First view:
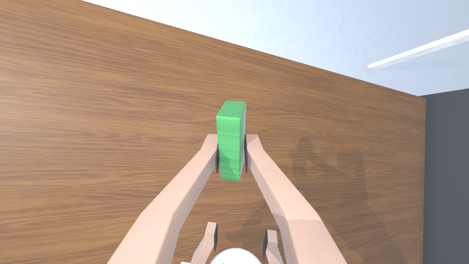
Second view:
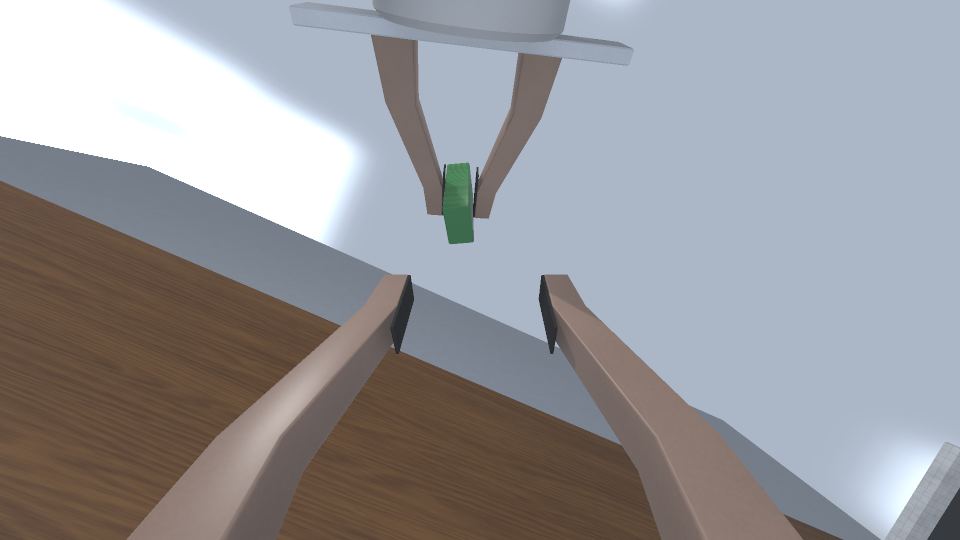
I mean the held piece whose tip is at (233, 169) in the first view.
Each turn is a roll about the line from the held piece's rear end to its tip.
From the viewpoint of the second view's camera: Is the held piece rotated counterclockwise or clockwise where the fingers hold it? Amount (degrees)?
Counterclockwise, 10°
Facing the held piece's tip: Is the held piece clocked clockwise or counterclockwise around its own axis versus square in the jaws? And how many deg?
Counterclockwise, 10°
